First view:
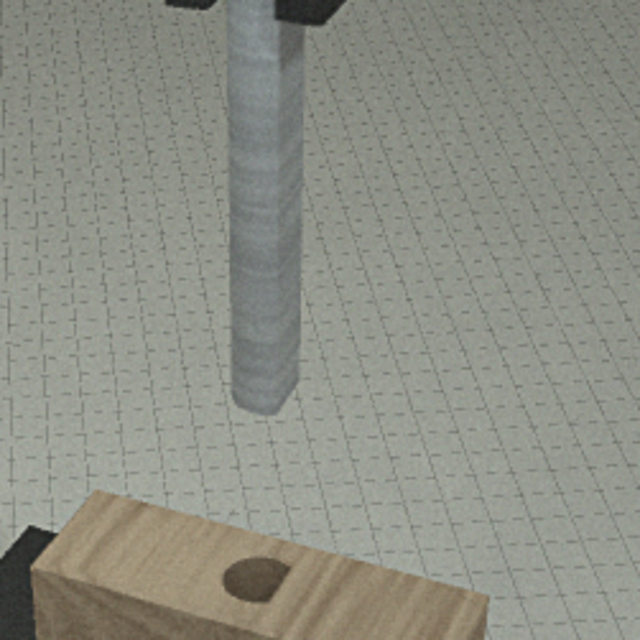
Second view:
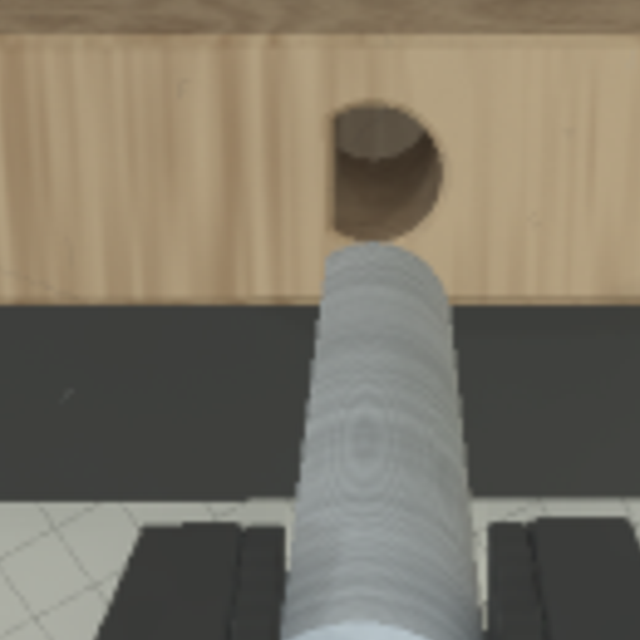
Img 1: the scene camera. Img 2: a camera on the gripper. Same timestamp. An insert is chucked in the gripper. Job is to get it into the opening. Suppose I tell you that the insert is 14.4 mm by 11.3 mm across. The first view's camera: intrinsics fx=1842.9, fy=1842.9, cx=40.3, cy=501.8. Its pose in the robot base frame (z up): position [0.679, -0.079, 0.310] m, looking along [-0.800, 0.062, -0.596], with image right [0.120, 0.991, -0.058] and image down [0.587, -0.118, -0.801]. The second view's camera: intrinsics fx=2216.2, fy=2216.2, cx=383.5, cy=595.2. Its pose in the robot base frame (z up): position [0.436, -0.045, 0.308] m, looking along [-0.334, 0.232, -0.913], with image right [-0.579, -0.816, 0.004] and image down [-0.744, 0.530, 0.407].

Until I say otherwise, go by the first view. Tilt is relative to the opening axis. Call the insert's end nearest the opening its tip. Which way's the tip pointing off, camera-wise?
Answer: Away from the camera.
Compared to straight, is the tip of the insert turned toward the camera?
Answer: No
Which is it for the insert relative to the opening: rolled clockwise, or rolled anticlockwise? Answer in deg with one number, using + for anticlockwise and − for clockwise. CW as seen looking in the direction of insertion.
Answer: +1
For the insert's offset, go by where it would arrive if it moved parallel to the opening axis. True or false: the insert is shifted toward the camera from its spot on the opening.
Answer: False
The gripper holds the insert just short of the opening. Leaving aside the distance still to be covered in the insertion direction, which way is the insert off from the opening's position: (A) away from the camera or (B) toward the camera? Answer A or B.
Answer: A
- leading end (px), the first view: (268, 393)
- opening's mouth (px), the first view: (259, 576)
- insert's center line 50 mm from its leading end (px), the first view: (269, 163)
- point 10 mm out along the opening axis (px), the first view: (260, 538)
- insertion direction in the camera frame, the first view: [0.06, 0.80, 0.60]
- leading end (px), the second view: (372, 319)
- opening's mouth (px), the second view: (373, 176)
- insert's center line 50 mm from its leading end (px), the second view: (367, 492)
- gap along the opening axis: 43.5 mm
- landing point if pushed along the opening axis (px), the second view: (372, 203)
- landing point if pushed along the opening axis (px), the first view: (265, 568)
